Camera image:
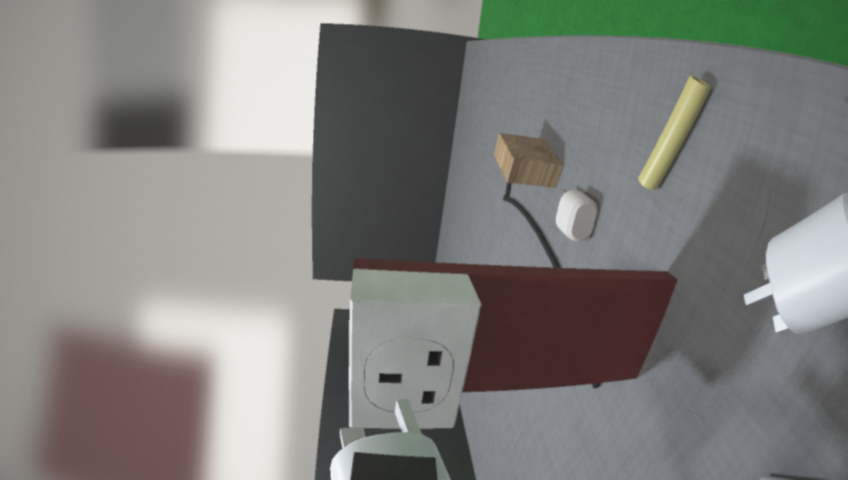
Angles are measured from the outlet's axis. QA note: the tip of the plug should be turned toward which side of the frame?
Right

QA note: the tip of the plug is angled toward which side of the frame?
Left

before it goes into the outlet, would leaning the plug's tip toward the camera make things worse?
yes

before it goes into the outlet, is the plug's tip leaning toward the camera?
yes

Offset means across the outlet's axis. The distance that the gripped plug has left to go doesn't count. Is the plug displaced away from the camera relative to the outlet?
No

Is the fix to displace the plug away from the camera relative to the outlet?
Yes

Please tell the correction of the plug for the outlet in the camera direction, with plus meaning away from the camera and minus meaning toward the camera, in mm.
+2 mm

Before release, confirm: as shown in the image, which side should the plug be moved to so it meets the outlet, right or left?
Right

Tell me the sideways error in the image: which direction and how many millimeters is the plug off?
Left, 15 mm
